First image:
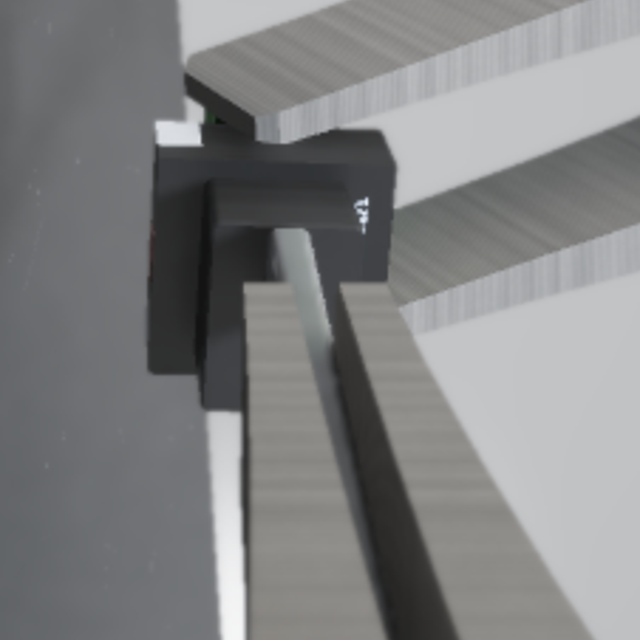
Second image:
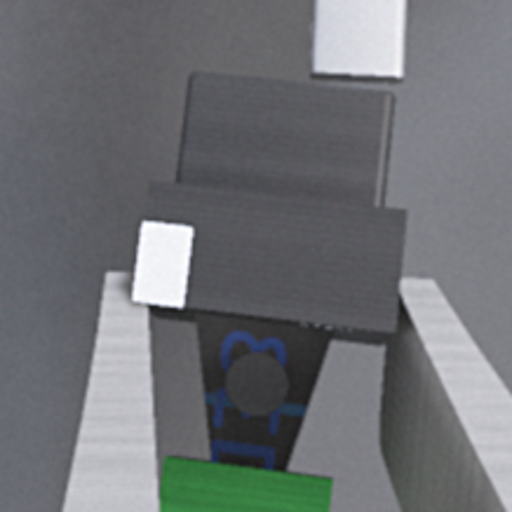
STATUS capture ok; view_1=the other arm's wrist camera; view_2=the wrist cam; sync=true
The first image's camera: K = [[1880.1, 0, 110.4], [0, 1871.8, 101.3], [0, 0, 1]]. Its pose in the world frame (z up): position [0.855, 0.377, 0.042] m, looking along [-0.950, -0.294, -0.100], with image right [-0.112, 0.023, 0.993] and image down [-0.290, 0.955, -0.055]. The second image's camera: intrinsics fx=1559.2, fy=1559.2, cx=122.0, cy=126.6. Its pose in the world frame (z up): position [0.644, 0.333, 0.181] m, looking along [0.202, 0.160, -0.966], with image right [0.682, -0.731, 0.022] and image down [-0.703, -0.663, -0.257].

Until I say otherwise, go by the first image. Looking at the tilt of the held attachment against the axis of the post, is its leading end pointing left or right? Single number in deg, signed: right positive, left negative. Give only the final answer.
1
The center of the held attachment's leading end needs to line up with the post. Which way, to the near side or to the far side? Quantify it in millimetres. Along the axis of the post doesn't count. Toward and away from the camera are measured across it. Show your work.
The first image: leading end at [281, 321], post at [287, 273]
The second image: leading end at [292, 96], post at [356, 78]
Let g be the gap along the axis, d the offset away from the first image's camera, and s the offset to the right in the first image
s ≈ -1.3 mm
In the first image it looks -4.2 mm out along the axis: 0.46 g - 0.89 d - 0.01 s = -4.2
In the second image it looks 1.9 mm out along the axis: 0.97 g - 0.06 d - 0.22 s = 1.9
Solving: g = 2.0 mm, d = 5.8 mm
=> 5.8 mm to the near side
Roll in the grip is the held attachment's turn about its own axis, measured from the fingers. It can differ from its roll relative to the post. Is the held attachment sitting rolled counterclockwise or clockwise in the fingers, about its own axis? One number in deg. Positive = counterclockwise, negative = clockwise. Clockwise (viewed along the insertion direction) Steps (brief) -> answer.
Across its leading end, its midline runs from [205, 318] to [358, 323]
Square in the fingers, that would run from [205, 327] to [358, 315]
So it's rolled about 7° counterclockwise
=> 7
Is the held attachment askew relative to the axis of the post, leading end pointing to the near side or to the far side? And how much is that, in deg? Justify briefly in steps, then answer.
Leading end at [281, 321]
50 mm back along its center line: [240, 136]
If it were straight, that would be at [244, 110]
The difference has a component of 24.7 px to the far side
At about 8.01 px/mm, that's 24.7 / 8.01 = 3.1 mm
Its tail end leans asin(3.1 / 50) = 4° that way, so its leading end points to the near side
=> 4 degrees to the near side
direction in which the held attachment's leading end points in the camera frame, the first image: [0.01, 0.31, -0.95]
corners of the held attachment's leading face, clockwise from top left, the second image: [188, 69], [396, 91], [388, 121], [198, 100]
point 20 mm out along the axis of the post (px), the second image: [347, 289]
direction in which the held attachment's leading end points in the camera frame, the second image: [0.13, -0.98, 0.17]
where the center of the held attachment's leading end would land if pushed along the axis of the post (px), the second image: [293, 75]
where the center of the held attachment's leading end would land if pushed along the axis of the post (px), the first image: [283, 332]
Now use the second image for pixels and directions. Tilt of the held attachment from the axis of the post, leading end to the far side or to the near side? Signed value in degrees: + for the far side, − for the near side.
0
